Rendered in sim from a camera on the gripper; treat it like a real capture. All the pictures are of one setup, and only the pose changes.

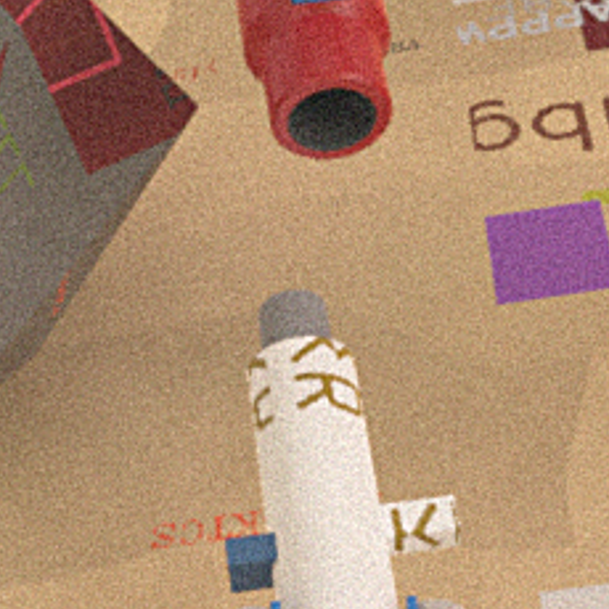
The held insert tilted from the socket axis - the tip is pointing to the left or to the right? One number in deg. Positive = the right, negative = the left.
0.0
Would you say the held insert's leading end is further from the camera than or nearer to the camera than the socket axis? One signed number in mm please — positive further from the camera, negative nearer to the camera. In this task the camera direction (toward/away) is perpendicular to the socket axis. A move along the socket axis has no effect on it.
26
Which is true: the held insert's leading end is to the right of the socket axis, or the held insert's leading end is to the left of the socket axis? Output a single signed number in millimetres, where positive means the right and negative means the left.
-7
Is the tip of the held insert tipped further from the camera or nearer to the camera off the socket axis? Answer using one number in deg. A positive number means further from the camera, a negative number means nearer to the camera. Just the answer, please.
0.0
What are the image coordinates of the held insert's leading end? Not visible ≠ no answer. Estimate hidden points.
(291, 310)
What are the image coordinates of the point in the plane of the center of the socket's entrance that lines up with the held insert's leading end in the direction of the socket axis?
(289, 296)
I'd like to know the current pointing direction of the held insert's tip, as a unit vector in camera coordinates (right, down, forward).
[-0.12, -0.70, 0.70]

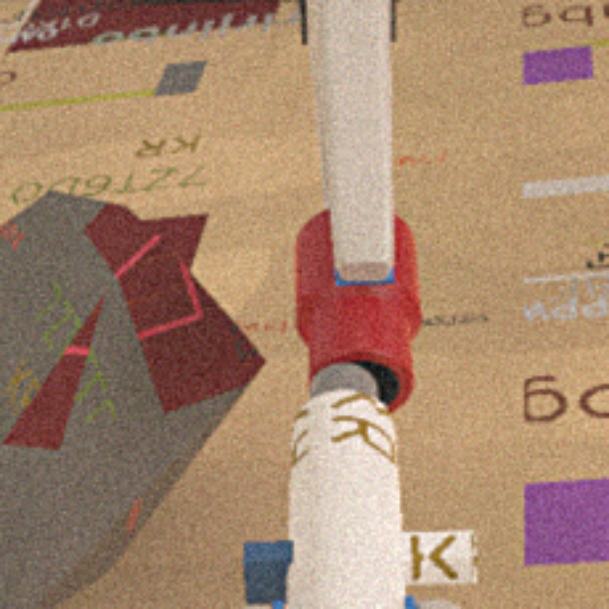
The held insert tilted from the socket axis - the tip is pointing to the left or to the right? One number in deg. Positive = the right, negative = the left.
0.7
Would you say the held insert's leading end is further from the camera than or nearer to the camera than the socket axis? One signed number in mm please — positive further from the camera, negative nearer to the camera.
-3
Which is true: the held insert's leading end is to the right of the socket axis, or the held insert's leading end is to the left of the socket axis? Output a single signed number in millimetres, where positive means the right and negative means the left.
-2
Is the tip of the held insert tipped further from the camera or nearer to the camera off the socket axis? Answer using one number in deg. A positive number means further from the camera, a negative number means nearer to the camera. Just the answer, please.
11.0
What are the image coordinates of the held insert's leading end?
(343, 389)
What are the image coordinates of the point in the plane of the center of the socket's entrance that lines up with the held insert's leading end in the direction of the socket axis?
(342, 371)
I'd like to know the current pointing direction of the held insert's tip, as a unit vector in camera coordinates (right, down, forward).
[0.02, -0.44, 0.90]

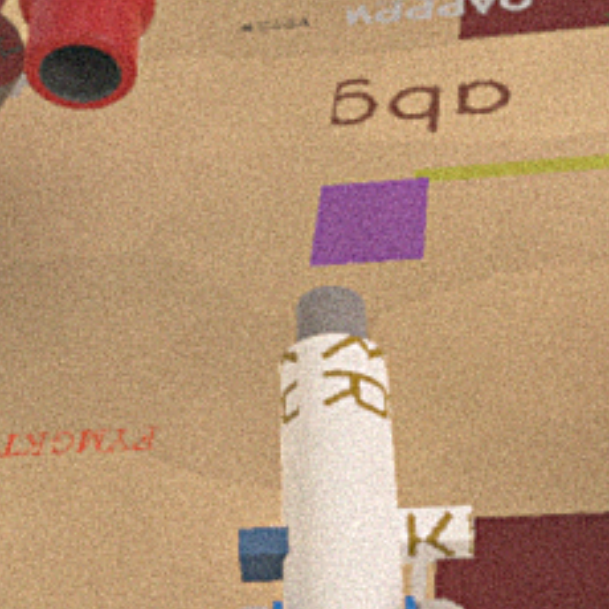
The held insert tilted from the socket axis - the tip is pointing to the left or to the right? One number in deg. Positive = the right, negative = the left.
0.0
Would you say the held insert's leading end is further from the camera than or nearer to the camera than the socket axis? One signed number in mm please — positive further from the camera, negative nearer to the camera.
16
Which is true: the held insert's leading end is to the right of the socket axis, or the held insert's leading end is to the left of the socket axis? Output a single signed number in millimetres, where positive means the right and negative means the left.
27
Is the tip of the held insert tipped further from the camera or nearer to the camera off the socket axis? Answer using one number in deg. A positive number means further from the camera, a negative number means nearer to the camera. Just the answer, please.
0.0
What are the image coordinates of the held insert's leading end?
(330, 305)
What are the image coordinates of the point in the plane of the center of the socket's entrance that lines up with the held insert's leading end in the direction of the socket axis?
(325, 181)
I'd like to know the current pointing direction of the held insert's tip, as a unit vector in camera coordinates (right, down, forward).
[-0.02, -0.72, 0.70]

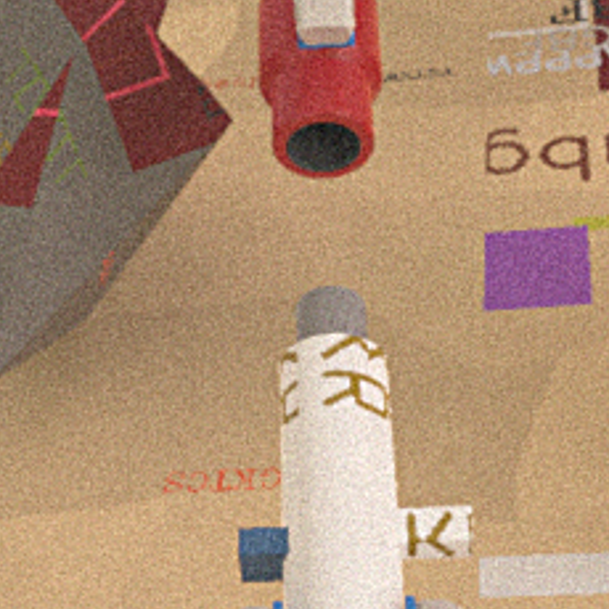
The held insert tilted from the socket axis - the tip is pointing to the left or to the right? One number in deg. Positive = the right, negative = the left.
0.0
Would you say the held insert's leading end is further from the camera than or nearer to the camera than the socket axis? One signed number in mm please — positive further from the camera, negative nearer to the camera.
0
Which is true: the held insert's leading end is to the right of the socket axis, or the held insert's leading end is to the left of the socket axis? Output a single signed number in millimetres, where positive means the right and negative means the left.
0
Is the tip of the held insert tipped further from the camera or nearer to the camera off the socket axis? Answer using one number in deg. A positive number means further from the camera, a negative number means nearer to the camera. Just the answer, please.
0.0
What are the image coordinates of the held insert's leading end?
(330, 305)
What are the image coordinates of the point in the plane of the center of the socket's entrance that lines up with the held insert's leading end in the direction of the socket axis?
(323, 147)
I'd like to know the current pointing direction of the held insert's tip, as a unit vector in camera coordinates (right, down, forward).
[-0.02, -0.72, 0.70]

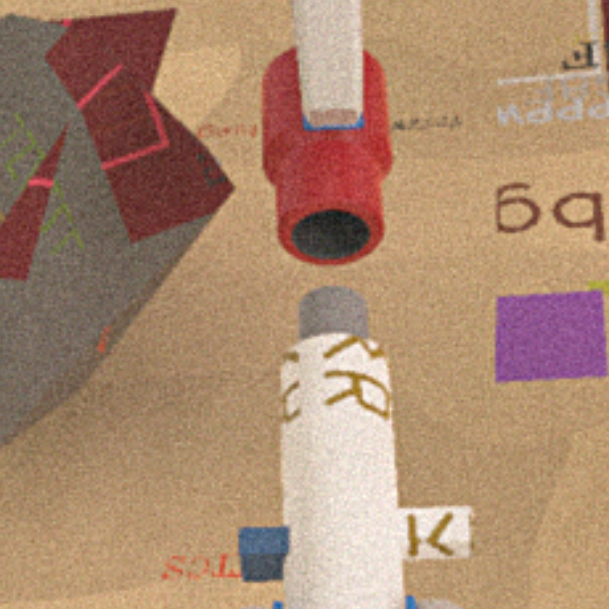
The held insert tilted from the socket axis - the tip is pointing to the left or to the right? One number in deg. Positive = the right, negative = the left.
0.3
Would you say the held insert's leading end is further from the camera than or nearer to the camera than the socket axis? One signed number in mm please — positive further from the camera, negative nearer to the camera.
0
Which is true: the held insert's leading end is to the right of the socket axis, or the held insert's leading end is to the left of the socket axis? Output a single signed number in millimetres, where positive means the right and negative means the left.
0
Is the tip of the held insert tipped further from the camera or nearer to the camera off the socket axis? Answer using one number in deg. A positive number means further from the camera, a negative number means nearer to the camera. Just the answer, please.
0.4
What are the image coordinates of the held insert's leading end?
(332, 306)
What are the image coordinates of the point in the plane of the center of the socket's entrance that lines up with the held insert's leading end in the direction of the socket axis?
(329, 235)
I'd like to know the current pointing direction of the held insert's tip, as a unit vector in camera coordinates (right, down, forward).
[-0.02, -0.72, 0.70]

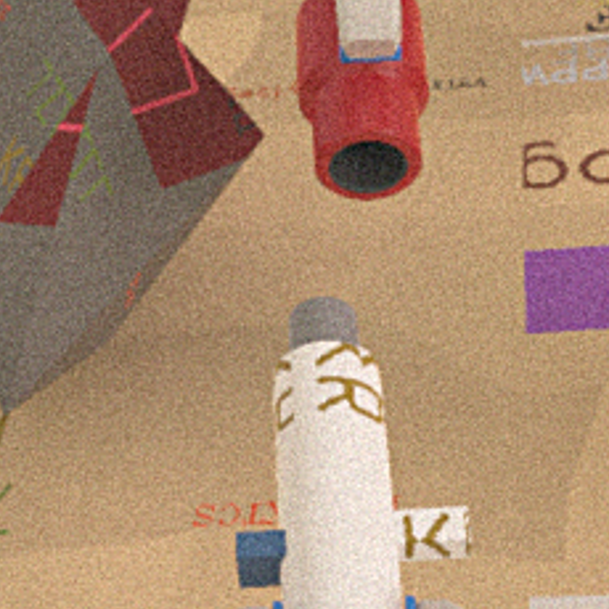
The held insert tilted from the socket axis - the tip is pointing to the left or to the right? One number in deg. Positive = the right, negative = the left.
-1.3
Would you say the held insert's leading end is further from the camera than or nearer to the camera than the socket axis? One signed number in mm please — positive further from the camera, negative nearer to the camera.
8
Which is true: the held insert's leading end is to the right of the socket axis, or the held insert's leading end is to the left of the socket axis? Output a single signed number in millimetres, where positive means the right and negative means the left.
-6
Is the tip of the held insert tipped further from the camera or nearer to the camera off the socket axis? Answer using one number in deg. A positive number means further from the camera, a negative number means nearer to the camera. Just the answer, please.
3.1
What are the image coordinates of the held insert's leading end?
(322, 318)
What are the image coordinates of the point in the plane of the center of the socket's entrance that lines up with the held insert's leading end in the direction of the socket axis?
(318, 217)
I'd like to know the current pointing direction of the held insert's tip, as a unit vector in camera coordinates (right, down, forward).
[-0.04, -0.68, 0.74]

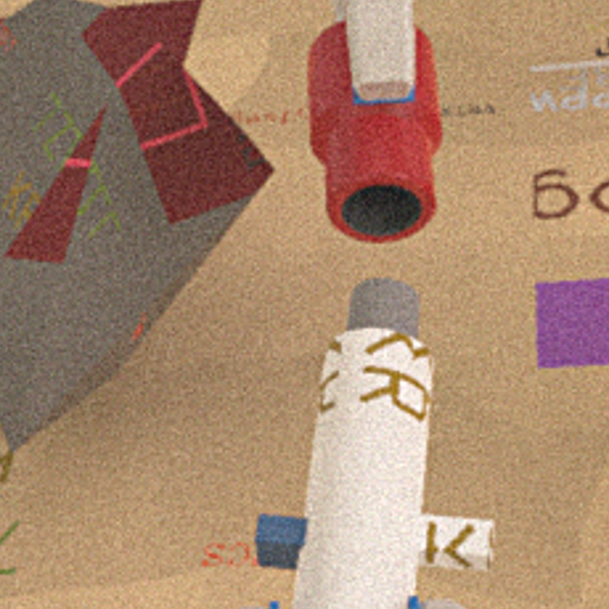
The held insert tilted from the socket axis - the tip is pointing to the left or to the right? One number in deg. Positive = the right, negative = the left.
8.4
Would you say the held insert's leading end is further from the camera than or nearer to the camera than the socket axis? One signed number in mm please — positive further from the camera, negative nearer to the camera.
3
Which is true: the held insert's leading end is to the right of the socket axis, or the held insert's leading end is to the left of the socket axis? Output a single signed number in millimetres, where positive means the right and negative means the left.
0
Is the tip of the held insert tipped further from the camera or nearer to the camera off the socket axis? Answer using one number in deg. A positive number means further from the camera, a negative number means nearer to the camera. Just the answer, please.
-2.2
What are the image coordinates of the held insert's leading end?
(385, 297)
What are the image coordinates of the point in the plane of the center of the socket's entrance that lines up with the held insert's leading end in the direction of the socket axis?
(380, 228)
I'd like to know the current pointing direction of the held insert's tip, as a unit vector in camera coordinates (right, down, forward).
[0.12, -0.75, 0.66]

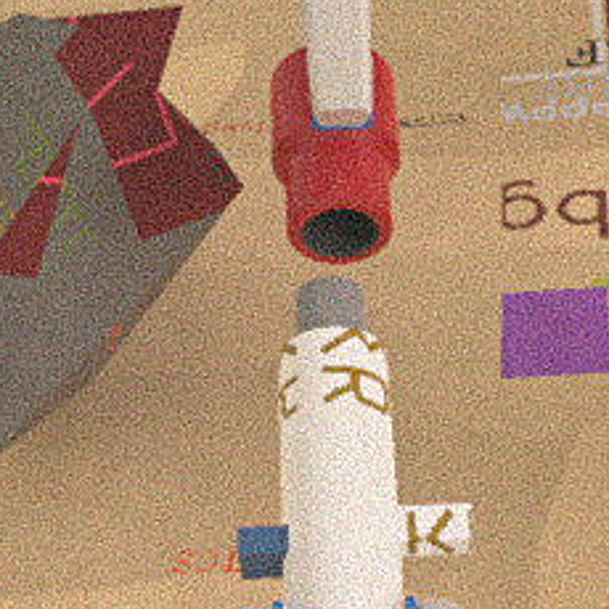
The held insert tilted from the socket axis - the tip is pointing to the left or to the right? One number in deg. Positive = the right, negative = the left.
0.0
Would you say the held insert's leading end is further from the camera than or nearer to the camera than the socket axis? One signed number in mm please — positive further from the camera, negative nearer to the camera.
-3
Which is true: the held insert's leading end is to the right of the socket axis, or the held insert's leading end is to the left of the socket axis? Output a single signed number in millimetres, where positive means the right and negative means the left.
-1
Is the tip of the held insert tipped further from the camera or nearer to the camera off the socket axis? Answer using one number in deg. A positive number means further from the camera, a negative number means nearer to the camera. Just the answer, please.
-2.4
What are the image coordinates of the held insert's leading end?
(329, 295)
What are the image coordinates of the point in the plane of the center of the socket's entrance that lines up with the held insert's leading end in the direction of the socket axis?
(326, 214)
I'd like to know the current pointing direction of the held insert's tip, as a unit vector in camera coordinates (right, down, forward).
[-0.02, -0.75, 0.66]
